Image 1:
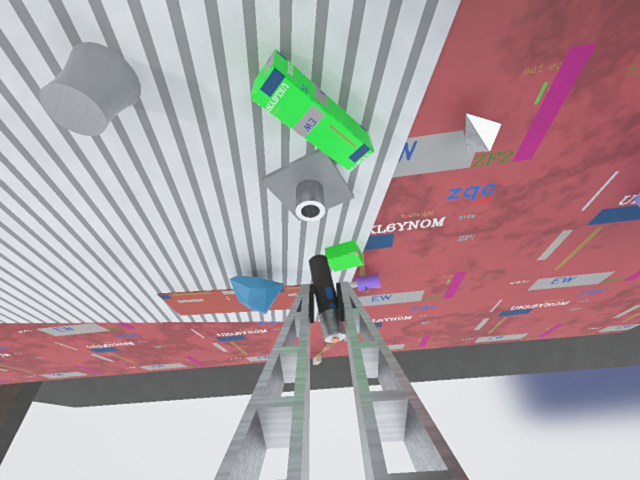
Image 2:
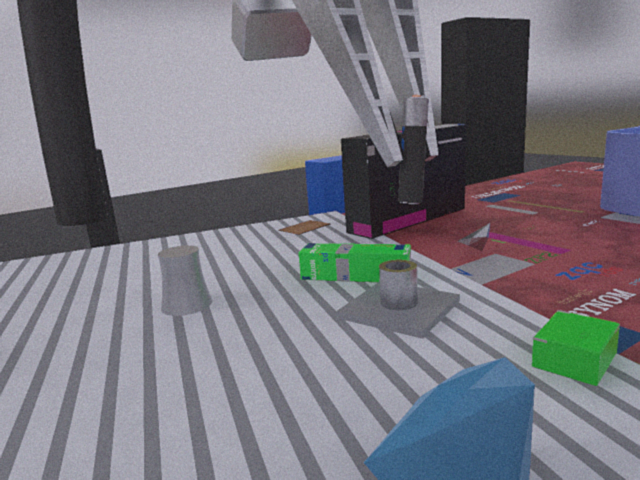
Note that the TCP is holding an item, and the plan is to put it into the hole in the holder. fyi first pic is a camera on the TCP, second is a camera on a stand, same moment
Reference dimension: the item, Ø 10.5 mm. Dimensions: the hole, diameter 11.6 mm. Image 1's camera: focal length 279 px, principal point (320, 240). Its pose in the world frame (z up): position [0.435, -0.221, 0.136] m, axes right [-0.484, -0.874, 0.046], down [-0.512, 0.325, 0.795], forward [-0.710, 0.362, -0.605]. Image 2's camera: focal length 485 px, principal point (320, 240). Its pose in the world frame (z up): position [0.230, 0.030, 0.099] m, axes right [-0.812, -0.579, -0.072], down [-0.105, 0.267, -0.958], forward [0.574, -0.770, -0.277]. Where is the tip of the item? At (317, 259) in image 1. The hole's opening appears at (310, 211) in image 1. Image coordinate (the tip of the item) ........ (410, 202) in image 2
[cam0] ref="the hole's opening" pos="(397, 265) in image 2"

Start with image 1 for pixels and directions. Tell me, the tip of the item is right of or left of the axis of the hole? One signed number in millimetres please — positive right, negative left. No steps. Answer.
3.1
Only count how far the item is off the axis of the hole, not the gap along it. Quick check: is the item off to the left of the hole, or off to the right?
It's off to the right.
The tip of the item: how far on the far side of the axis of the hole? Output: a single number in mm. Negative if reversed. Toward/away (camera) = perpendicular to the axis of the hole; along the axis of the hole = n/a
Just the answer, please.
6.2
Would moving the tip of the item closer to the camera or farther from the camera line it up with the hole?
Closer
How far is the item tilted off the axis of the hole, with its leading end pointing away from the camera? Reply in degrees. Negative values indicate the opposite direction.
3.0
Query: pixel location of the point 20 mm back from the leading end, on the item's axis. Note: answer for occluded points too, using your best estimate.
(324, 291)
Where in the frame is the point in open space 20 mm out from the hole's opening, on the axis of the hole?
(311, 237)
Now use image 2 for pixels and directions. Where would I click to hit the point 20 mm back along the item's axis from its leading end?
(412, 156)
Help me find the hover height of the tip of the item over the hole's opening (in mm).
30.6
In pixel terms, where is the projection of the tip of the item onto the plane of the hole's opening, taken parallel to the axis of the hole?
(411, 268)
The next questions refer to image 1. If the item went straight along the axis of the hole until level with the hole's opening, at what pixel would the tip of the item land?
(315, 218)
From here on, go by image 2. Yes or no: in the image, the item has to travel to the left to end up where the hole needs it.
Yes
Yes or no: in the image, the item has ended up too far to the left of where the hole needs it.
No
